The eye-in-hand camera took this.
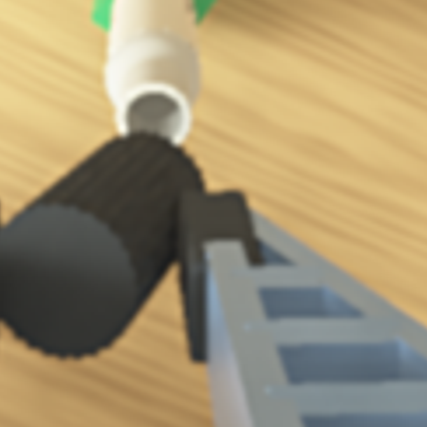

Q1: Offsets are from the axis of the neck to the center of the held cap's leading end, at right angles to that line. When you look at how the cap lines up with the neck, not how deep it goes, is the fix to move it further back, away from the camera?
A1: Yes
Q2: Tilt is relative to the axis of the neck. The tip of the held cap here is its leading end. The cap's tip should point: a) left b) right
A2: a
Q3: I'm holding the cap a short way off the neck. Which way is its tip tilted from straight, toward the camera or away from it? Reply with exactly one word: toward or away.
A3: away
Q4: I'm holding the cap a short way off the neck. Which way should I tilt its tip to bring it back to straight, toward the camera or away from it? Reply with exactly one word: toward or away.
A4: toward
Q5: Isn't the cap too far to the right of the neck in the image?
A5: No
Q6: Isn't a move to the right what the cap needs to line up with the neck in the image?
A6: Yes
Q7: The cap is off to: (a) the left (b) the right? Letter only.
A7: a
